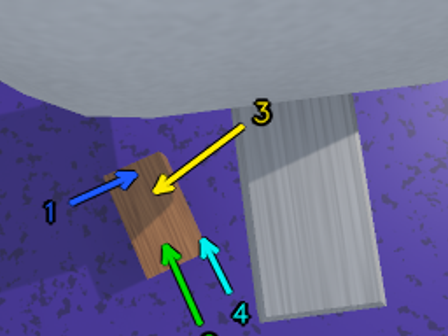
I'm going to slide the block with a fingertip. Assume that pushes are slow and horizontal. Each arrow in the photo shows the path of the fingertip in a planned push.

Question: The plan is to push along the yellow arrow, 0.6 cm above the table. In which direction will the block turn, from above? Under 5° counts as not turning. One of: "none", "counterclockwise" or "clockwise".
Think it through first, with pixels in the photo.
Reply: The push goes from [241, 126] to [156, 190].
In the photo, it goes mostly left.
The center of mass is at [157, 214].
The push's line passes above the center of mass.
Pushing left, above the center of mass, turns it counterclockwise.
Answer: counterclockwise
